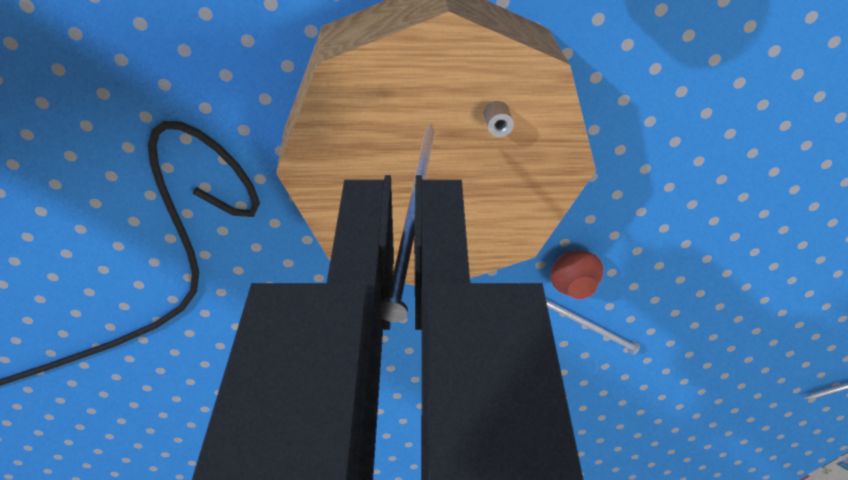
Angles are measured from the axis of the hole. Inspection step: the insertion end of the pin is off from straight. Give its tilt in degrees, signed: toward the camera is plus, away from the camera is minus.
3°
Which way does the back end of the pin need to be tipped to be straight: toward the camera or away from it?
The back end needs to be tipped toward the camera.
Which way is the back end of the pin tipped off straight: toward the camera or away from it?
The back end is tipped away from the camera.
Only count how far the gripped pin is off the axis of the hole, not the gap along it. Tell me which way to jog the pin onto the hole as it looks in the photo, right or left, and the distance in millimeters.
Right, 17.6 millimeters
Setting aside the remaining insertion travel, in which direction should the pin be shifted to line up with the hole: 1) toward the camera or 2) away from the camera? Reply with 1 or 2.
2
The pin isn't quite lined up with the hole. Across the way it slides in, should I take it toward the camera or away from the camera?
away
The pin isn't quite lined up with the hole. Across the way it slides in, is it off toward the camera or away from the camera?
toward
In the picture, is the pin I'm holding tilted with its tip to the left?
No
